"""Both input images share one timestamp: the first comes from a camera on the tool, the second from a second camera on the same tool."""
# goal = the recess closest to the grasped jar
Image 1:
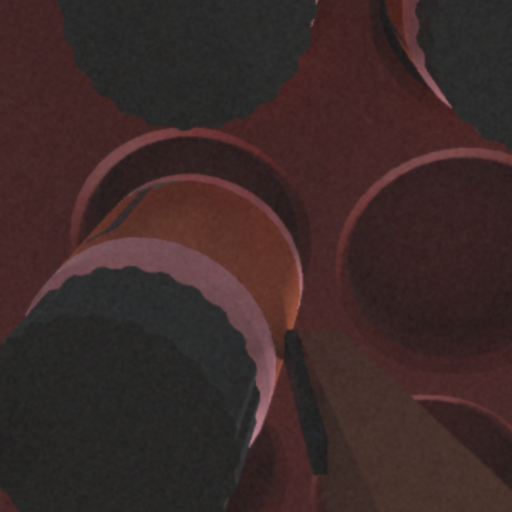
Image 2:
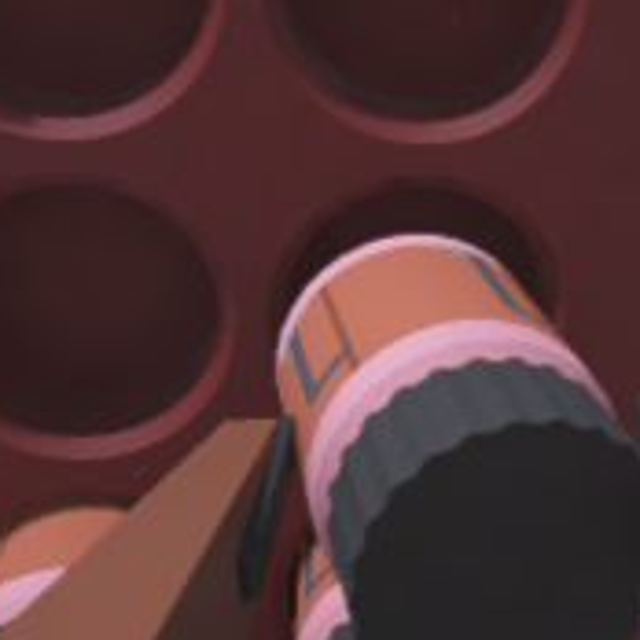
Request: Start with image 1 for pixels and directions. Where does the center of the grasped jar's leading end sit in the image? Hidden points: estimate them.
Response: (199, 269)
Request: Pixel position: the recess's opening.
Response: (189, 244)
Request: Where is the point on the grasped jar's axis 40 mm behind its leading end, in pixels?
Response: (116, 415)
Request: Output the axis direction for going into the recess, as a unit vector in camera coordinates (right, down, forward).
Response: [0.09, -0.32, 0.94]
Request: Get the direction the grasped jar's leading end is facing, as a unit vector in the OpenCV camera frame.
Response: [0.24, -0.31, 0.92]
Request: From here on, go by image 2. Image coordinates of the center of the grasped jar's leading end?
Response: (405, 351)
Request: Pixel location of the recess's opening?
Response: (418, 317)
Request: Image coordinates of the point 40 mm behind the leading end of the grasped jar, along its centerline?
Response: (502, 541)
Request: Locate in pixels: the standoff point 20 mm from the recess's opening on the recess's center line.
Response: (431, 390)
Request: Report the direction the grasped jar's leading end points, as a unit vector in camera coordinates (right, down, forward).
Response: [-0.29, -0.31, 0.90]
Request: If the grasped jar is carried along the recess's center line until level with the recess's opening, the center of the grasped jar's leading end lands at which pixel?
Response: (400, 318)
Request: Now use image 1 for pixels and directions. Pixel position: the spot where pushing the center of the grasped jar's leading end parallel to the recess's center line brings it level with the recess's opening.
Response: (204, 244)
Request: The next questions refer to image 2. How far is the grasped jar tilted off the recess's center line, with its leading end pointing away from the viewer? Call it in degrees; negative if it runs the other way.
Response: -1.1
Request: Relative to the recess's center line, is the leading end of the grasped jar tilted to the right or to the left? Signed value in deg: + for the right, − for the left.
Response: -8.6
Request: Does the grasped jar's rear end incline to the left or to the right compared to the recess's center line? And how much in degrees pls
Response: right, 8.6°
